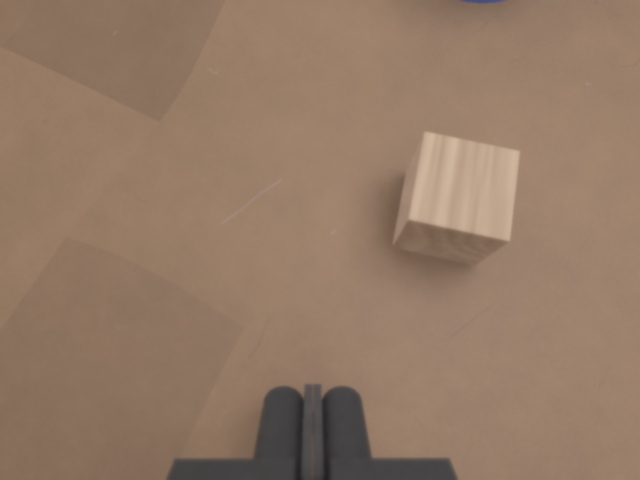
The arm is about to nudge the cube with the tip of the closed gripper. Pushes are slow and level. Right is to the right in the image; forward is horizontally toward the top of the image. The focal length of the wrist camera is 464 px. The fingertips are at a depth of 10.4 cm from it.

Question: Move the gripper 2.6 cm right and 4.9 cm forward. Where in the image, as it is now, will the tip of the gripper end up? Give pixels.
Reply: [416, 201]

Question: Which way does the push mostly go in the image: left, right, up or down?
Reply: up

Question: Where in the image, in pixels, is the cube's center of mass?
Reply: [451, 202]

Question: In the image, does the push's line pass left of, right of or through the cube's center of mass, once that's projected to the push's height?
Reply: Left of it

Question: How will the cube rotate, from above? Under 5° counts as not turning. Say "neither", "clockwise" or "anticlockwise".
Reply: clockwise

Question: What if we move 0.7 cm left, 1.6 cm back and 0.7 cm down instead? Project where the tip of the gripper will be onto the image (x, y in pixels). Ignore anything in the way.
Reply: [282, 473]

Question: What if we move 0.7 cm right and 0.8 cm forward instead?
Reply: [342, 364]
